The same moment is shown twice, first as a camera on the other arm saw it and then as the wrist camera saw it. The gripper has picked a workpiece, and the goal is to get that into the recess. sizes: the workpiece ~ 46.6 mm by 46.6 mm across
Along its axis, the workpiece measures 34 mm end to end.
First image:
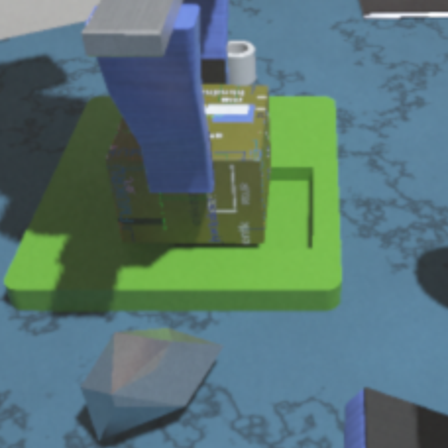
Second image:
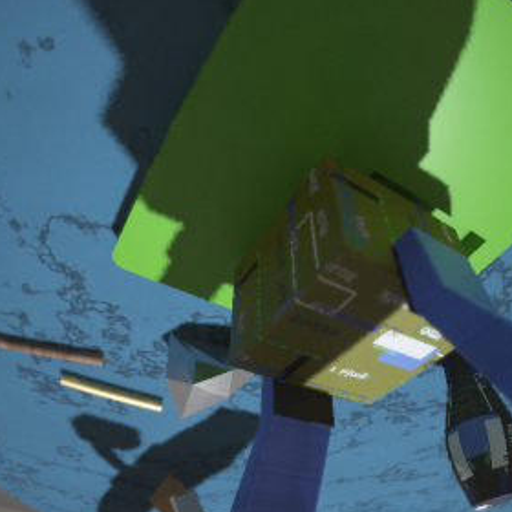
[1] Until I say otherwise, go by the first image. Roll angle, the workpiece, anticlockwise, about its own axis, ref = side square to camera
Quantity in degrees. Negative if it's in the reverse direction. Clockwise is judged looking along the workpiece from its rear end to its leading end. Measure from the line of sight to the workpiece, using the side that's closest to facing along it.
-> -11

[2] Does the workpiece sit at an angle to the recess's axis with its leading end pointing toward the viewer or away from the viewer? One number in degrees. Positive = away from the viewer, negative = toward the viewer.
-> 0
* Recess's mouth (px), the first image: [246, 204]
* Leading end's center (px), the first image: [202, 202]
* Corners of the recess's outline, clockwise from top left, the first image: [187, 166], [313, 167], [312, 248], [168, 248]
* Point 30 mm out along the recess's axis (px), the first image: [241, 132]
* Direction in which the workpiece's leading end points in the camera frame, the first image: [-0.01, 0.78, 0.63]
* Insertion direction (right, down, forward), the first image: [-0.01, 0.78, 0.63]
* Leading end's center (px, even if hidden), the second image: [344, 248]
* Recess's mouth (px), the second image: [384, 260]
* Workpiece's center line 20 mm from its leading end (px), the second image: [354, 301]
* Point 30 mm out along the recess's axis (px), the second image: [404, 341]
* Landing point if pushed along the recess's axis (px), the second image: [343, 243]
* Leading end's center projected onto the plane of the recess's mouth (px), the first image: [202, 206]

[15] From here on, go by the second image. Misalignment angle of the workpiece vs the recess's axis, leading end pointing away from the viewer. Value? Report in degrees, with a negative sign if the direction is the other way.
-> 0
